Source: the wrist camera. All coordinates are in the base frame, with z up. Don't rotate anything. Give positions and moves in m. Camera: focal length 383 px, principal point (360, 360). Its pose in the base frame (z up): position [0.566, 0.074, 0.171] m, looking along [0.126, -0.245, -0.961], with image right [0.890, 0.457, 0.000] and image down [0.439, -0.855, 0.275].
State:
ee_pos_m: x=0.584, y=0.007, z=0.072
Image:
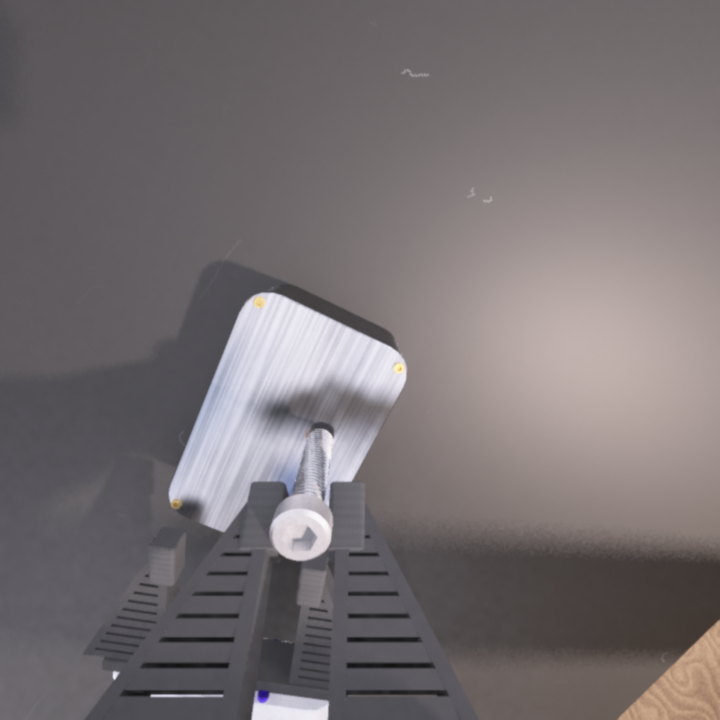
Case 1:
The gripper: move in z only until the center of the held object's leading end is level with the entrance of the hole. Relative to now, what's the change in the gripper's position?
x=0.000, y=0.000, z=-0.004
